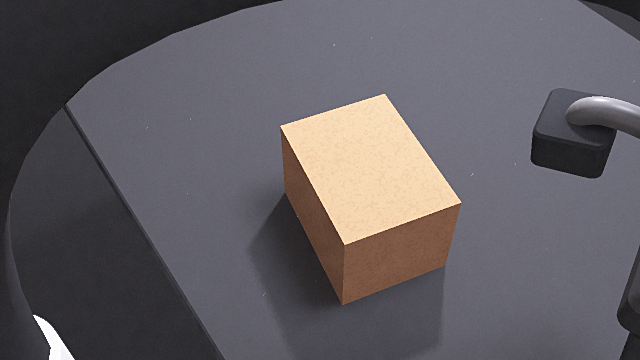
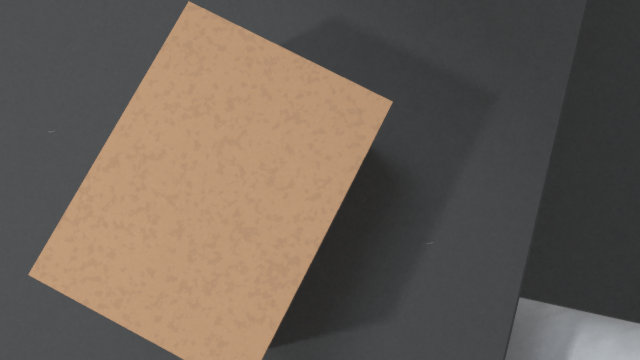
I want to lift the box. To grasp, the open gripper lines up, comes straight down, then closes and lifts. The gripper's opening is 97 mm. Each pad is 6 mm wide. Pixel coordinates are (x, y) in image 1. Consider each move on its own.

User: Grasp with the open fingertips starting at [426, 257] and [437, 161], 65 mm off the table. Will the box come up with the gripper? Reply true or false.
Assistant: false

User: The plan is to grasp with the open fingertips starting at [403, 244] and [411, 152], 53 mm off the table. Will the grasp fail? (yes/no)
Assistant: yes
